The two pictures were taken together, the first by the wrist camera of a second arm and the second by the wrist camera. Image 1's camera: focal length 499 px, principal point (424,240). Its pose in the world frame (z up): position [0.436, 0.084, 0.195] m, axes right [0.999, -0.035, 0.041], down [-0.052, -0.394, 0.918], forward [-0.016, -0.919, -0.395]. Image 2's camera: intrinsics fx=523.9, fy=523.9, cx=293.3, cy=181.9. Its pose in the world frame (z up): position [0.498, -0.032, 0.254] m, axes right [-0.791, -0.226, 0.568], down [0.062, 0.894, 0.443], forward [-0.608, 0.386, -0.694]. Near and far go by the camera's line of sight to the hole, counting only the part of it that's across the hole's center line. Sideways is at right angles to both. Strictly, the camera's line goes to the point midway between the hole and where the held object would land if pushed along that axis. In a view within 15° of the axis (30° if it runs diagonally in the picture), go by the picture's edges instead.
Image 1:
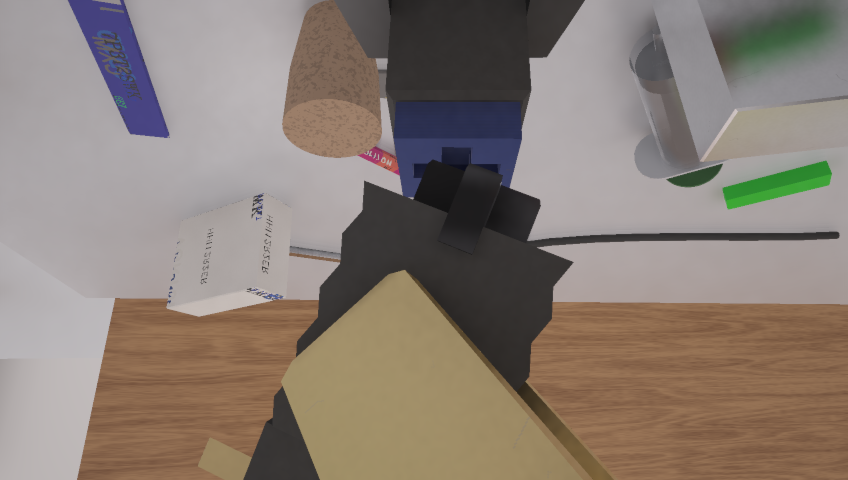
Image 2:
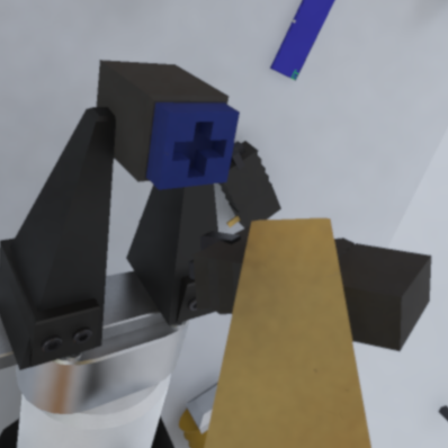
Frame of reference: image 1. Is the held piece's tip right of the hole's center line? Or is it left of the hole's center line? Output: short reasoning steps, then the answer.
Leading end at (485,182), hole at (456,171)
Gap along the axis ≈ 14.0 mm
Pushed straight in, it lands at (483,83)
Its miss has a component of 27.3 px right
Scale that way ≈ 7.0 px/mm
Offset = 27.3 / 7.0 = 3.9 mm
=> right
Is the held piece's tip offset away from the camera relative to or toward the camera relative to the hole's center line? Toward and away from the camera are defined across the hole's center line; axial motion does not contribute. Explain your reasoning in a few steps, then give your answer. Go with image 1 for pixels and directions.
Image 1: leading end at (485,182), hole at (456,171)
Image 2: leading end at (206,260), hole at (200,150)
Let g be the gap along the axis, d the offset away from image 1's camera, and s the offset to the right in image 1
s ≈ 3.9 mm
In image 1 it looks 1.3 mm out along the axis: 0.86 g + 0.51 d - 0.01 s = 1.3
In image 2 it looks 16.4 mm out along the axis: 0.63 g - 0.47 d - 0.62 s = 16.4
Solving: g = 14.1 mm, d = -21.1 mm
=> toward
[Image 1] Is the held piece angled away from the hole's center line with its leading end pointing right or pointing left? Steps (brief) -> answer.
Leading end at (485,182)
10 mm back along its center line: (452,264)
If it were straight, that would be at (487,266)
The difference has a component of 34.8 px left
At about 9.25 px/mm, that's 34.8 / 9.25 = 3.8 mm
Its tail end leans asin(3.8 / 10) = 22° that way, so its leading end points right
=> right
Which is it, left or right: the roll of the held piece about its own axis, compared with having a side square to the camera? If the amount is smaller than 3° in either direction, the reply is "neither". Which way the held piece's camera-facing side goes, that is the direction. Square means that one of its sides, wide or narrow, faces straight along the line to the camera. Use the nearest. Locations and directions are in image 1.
left
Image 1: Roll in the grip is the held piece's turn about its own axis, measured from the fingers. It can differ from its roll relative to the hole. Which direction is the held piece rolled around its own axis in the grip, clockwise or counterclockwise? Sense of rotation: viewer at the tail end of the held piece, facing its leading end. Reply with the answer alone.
clockwise
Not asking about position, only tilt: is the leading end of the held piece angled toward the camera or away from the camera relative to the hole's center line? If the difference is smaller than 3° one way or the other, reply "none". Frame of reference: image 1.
toward
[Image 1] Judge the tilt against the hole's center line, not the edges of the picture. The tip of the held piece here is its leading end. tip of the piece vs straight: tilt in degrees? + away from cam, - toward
-17°
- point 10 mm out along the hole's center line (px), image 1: (455,227)
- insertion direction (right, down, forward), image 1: [0.03, -0.92, 0.38]
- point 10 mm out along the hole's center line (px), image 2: (223,167)
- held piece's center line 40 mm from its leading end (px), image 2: (372,291)
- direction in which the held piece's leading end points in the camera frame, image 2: [-0.89, -0.08, 0.45]
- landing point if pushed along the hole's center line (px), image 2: (177,230)
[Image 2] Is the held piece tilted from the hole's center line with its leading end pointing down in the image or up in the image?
down
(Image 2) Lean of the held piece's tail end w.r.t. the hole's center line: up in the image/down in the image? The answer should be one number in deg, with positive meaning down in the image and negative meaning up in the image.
-27
